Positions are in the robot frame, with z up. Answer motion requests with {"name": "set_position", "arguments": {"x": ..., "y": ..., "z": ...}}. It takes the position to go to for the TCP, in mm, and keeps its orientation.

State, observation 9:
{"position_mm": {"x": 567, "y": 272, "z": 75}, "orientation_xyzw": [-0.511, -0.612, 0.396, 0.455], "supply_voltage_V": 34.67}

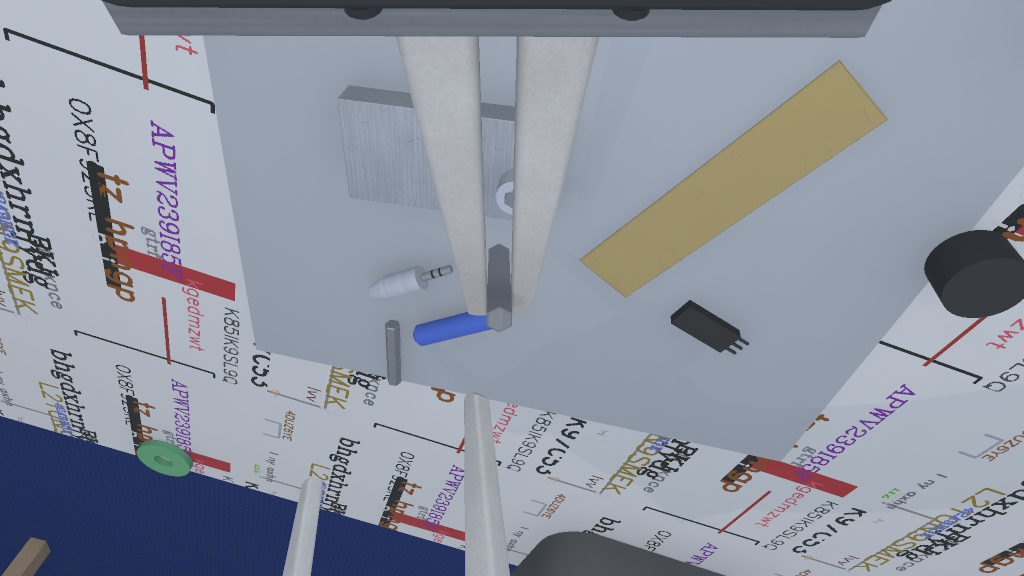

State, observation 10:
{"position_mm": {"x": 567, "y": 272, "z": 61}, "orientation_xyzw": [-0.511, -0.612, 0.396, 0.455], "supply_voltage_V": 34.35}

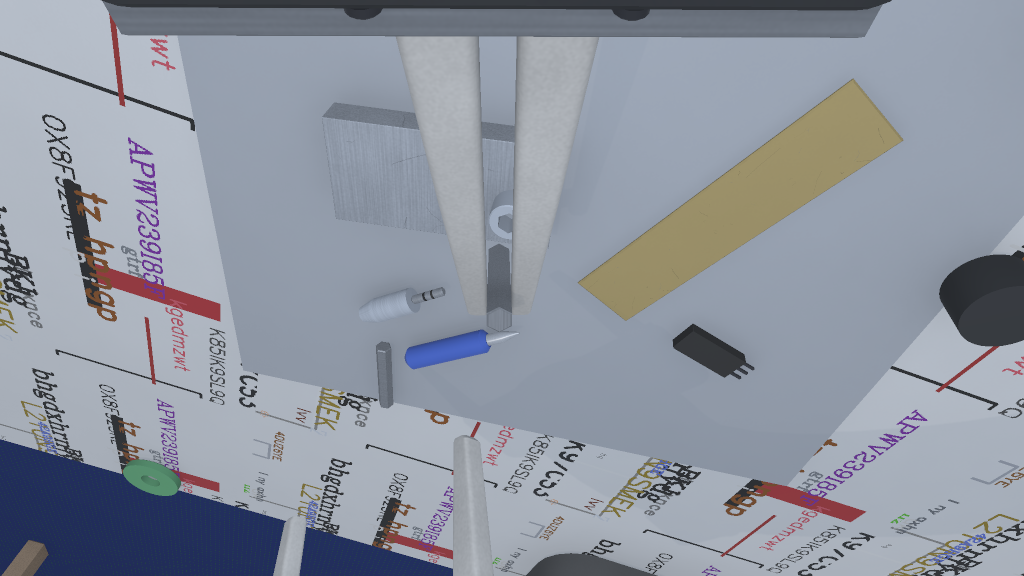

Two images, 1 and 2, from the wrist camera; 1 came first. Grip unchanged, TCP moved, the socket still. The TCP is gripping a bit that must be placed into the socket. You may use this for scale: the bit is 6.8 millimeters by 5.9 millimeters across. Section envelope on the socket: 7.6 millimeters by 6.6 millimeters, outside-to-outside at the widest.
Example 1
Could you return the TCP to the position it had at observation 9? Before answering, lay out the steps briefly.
Now at {"x": 567, "y": 272, "z": 61}
Move by {"x": 0, "y": 0, "z": 14}
x: 567 + 0 = 567
y: 272 + 0 = 272
z: 61 + 14 = 75
Answer: {"name": "set_position", "arguments": {"x": 567, "y": 272, "z": 75}}
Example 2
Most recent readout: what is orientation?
[-0.511, -0.612, 0.396, 0.455]
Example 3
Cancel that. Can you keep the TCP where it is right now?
{"name": "set_position", "arguments": {"x": 567, "y": 272, "z": 61}}
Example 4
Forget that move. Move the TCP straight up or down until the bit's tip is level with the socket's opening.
{"name": "set_position", "arguments": {"x": 567, "y": 272, "z": 44}}
